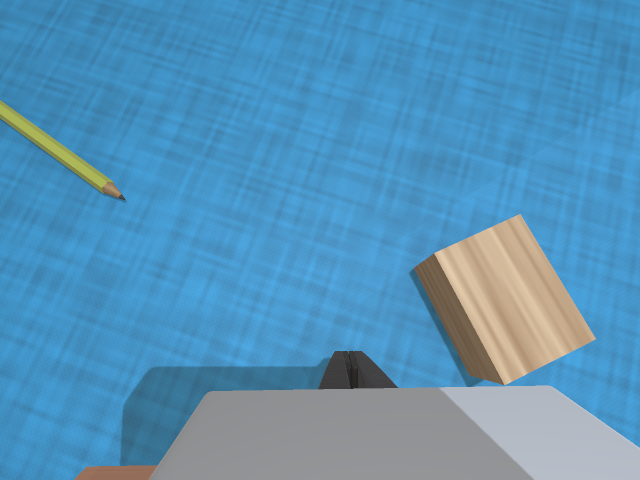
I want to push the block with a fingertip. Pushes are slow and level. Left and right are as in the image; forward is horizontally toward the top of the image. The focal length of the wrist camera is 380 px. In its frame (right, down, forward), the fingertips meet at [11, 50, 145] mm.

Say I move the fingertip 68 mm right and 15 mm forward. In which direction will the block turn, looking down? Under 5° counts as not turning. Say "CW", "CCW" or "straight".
CCW

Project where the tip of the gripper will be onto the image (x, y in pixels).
[521, 330]

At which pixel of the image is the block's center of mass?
[493, 299]
